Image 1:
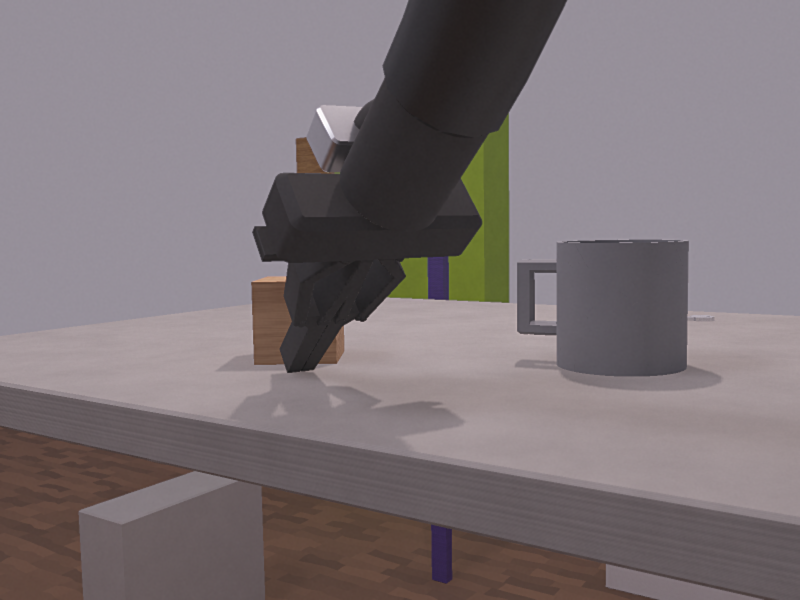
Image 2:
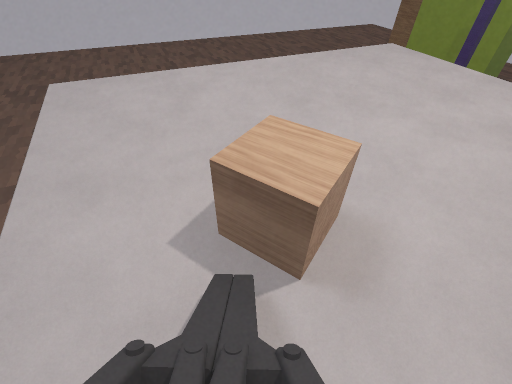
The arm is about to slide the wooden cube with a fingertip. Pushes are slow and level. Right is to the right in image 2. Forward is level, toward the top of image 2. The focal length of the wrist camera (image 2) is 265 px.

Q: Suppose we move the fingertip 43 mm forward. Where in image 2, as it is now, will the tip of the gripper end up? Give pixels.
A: (238, 225)

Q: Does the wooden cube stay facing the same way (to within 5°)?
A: No.

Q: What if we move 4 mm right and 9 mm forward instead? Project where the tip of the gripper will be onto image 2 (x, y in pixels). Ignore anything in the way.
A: (242, 275)
